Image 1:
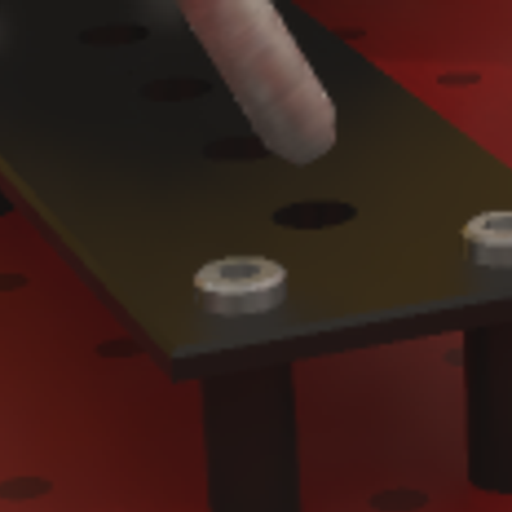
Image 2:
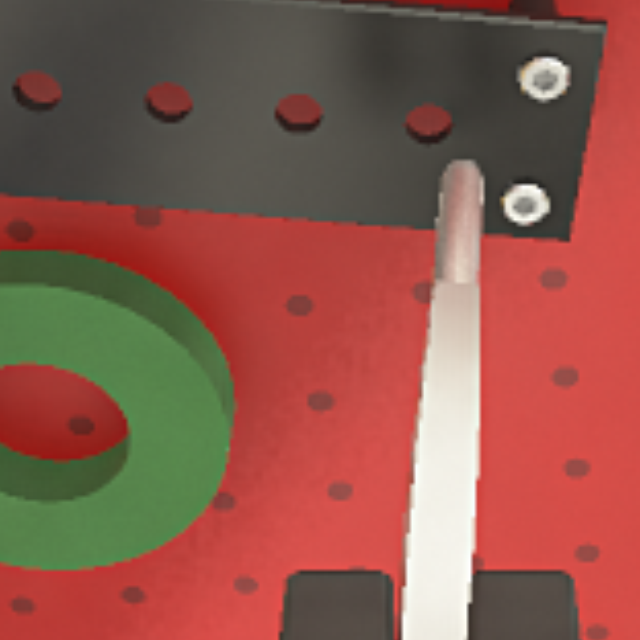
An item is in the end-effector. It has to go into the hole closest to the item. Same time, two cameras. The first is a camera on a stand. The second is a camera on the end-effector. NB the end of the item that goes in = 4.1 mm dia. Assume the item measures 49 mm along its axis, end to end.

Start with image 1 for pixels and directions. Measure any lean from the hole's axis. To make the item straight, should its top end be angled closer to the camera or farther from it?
It should be angled farther from the camera.

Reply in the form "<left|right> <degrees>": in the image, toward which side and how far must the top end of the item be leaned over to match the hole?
right 27

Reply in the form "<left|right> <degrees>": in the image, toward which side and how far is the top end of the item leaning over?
left 27

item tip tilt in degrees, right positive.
27

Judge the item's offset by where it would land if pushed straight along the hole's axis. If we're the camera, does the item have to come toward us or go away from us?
away from us

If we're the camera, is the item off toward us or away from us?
toward us
